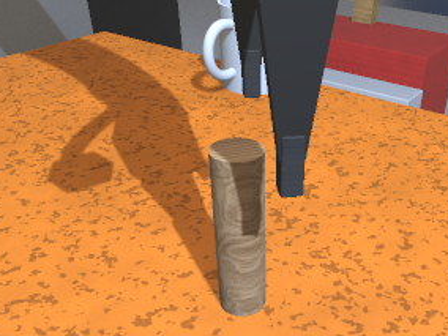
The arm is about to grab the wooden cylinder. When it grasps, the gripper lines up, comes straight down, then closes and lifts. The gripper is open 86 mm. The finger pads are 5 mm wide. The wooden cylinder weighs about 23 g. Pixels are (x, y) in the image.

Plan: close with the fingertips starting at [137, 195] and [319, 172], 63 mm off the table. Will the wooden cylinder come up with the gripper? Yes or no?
No
